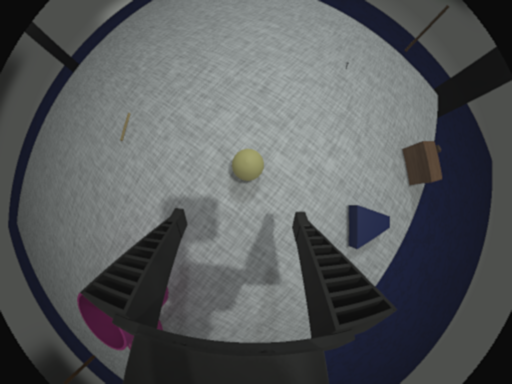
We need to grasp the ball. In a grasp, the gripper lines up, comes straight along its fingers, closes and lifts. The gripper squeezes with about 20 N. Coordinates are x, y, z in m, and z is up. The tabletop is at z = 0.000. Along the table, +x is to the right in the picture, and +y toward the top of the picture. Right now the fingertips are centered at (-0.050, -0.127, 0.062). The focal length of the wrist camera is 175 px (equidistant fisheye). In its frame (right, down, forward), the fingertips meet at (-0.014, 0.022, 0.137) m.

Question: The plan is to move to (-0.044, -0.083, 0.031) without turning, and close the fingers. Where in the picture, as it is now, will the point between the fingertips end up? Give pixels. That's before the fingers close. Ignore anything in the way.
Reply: (246, 170)

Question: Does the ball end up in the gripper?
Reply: No

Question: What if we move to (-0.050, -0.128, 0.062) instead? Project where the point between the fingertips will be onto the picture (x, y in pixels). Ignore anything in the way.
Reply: (238, 220)

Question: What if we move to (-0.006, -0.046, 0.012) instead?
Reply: (280, 142)

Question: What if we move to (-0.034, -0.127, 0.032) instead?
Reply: (257, 216)

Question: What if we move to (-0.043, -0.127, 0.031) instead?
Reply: (247, 216)
